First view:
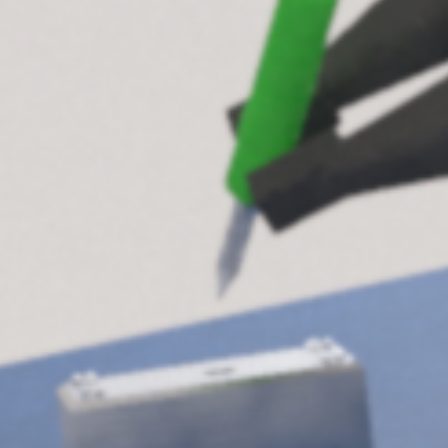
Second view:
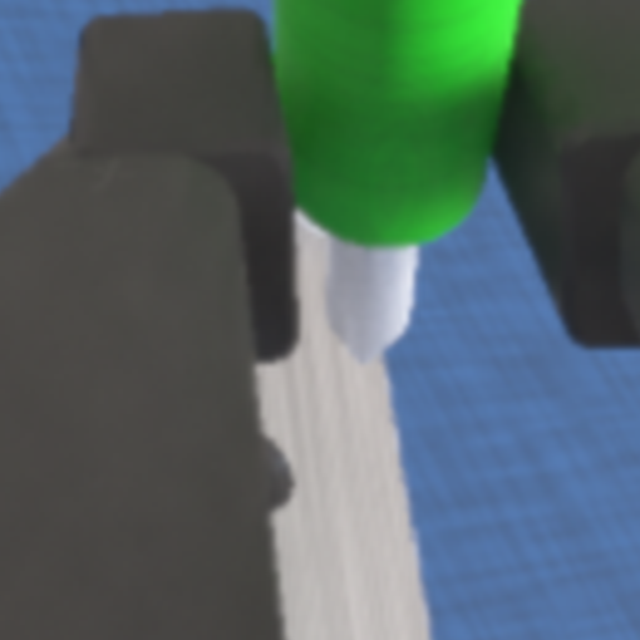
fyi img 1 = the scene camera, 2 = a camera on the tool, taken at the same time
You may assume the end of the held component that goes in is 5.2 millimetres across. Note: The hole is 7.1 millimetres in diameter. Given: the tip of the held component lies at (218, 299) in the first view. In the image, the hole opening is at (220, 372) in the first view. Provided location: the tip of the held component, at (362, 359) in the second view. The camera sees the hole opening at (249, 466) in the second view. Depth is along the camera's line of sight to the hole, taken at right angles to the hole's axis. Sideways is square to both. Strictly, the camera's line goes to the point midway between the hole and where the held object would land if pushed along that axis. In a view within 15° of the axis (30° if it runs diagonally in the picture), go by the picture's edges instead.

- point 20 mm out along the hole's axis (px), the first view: (209, 275)
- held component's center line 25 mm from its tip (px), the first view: (248, 200)
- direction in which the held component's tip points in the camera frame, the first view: [-0.21, 0.70, 0.68]
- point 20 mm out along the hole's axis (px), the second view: (399, 295)
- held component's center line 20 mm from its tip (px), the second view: (374, 219)
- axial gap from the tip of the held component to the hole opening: 14.9 mm
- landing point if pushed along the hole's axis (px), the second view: (251, 483)
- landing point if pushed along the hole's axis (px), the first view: (226, 371)

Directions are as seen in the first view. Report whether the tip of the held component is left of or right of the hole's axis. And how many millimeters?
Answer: 1.4 mm right

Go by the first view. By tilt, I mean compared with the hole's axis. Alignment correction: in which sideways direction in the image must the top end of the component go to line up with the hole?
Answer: Left

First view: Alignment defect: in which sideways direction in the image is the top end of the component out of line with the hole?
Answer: Right

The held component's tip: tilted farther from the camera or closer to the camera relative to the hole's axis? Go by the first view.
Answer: farther

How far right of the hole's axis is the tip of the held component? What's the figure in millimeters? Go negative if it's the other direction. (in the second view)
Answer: +0.9

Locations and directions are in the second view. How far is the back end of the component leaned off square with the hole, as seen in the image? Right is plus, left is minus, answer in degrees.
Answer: -13.6°
